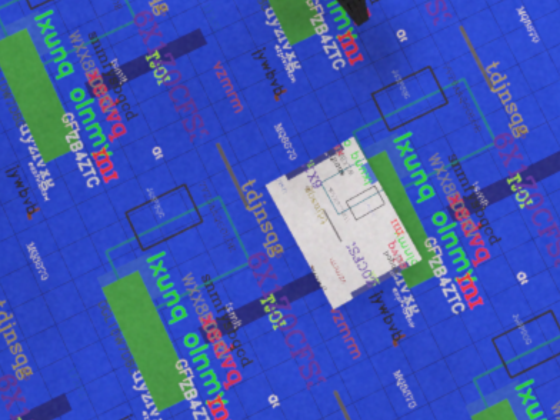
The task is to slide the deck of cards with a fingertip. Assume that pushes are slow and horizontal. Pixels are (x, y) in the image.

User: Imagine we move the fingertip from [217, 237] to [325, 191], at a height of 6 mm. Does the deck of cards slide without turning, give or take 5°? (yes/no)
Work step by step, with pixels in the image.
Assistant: In the image, it goes mostly right.
The center of mass is at [345, 222].
The push's line passes above the center of mass.
Pushing right, above the center of mass, turns it clockwise.
Answer: no
